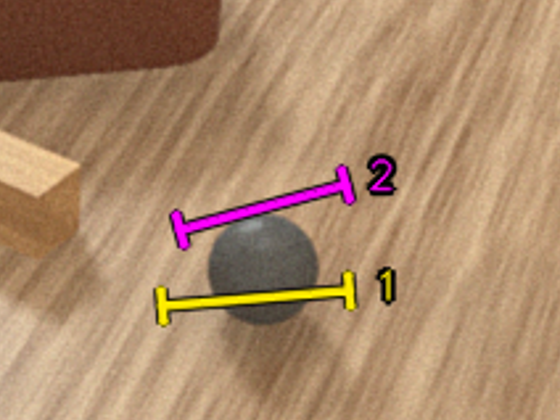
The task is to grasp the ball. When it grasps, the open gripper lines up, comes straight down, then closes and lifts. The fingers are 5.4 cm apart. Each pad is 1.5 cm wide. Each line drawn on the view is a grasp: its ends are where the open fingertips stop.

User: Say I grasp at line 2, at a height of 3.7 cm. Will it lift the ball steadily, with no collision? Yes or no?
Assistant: No
